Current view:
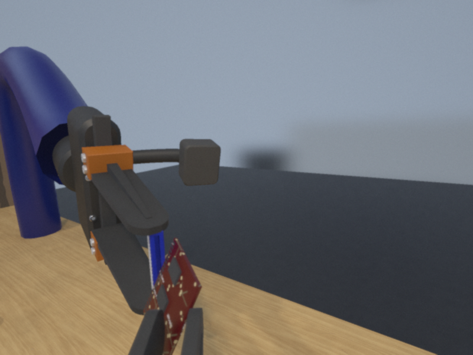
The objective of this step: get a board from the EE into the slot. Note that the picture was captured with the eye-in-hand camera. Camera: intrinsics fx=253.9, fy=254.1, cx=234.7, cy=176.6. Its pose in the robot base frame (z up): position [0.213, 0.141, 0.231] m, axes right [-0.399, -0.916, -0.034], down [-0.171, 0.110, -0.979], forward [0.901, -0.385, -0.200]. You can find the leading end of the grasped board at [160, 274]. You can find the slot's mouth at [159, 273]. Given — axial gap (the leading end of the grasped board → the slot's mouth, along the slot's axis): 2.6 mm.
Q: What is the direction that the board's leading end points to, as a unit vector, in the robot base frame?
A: [0.99, 0.04, 0.10]

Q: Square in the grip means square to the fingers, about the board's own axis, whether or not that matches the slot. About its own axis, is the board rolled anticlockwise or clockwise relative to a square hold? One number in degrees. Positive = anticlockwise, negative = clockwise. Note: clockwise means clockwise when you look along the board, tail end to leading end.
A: -27

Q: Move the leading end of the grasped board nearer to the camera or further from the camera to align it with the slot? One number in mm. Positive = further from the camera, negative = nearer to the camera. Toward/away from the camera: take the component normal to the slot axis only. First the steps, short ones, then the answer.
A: Leading end at [160, 274], slot at [159, 273]
Gap along the axis ≈ 2.6 mm
Pushed straight in, it lands at [159, 271]
Its miss has a component of 2.2 px nearer to the camera
Scale that way ≈ 1.75 px/mm
Offset = 2.2 / 1.75 = 1.3 mm
Answer: +1.3

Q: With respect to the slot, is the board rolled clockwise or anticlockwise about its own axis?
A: clockwise

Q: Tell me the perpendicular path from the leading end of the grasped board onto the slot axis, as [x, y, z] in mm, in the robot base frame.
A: [0.0, -0.1, -1.2]

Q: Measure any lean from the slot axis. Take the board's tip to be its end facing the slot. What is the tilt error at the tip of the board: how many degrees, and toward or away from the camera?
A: 4° toward the camera

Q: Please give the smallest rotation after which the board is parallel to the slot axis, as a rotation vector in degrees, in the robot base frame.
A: [0, 3, -2]

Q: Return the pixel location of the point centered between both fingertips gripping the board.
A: [178, 319]

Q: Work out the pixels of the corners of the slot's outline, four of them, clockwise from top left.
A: [154, 236], [159, 235], [164, 308], [160, 309]

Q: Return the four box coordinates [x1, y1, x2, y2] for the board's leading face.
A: [143, 237, 177, 310]

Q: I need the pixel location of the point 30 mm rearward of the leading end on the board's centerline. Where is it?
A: [173, 320]

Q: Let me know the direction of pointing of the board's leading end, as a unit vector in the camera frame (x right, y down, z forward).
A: [-0.43, -0.26, 0.86]

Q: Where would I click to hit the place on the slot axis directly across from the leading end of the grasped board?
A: [160, 276]
